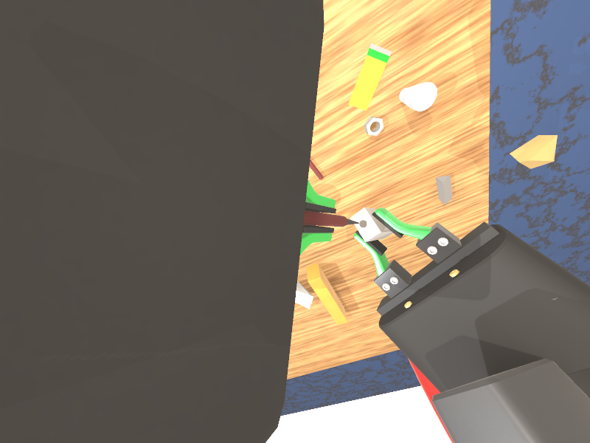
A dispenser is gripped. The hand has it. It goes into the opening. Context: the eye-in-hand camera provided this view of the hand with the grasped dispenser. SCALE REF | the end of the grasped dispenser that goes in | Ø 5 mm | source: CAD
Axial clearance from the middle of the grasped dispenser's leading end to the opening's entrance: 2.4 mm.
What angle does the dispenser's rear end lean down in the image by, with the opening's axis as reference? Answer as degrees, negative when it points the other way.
-2
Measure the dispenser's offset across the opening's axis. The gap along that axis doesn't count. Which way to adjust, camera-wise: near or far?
Near.
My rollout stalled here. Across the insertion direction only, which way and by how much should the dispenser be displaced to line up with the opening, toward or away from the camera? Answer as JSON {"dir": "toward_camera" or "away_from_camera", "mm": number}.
{"dir": "toward_camera", "mm": 2.4}
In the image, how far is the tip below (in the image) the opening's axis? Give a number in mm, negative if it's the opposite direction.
-0.6
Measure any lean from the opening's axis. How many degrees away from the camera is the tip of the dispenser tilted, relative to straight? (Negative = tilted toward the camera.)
5°
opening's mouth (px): (363, 223)
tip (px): (358, 223)
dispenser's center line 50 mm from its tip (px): (324, 219)
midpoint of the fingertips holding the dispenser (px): (320, 219)
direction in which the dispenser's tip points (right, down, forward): [0.60, 0.04, 0.80]
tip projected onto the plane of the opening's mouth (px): (359, 223)
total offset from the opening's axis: 2.5 mm
